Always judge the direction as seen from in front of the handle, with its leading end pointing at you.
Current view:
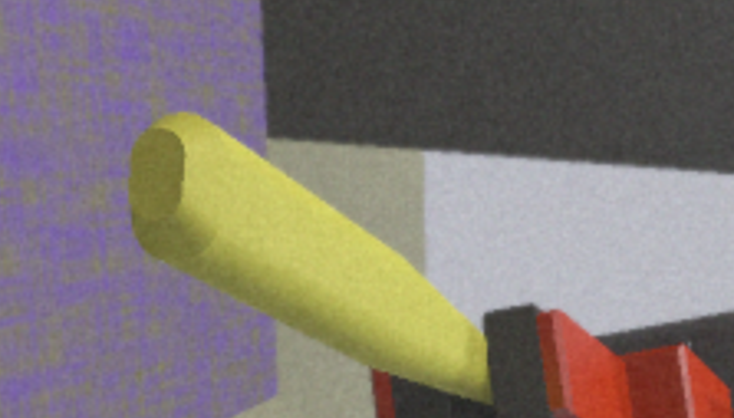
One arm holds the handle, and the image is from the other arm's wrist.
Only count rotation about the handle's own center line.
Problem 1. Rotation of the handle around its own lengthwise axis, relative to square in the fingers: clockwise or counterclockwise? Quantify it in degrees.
12 deg clockwise

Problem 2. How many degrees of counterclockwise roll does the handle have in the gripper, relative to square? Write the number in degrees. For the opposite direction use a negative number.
-12
